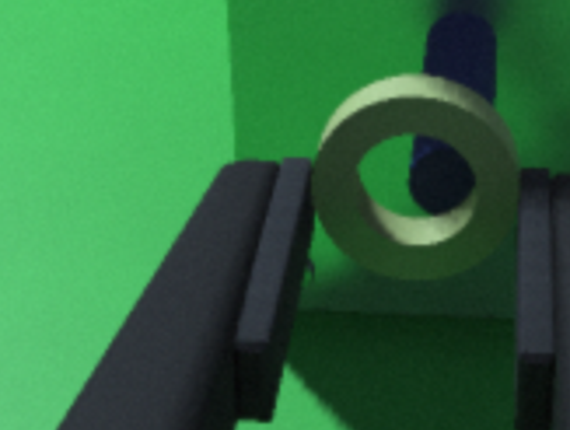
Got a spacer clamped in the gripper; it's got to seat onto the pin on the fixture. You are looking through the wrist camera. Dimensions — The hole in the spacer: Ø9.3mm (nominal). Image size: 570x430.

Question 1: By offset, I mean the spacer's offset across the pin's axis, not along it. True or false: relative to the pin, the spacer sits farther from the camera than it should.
False
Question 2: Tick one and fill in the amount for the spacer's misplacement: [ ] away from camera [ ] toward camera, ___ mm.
Toward camera, 2.6 mm
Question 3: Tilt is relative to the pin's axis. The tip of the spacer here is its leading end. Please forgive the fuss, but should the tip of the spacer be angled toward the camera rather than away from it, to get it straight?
Yes
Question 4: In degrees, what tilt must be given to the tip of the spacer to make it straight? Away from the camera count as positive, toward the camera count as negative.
-5.4°
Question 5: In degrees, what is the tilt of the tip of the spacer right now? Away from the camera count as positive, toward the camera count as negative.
+5.4°
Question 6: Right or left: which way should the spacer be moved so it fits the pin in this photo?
right
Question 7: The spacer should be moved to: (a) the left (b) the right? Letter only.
b
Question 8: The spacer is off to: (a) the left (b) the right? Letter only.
a
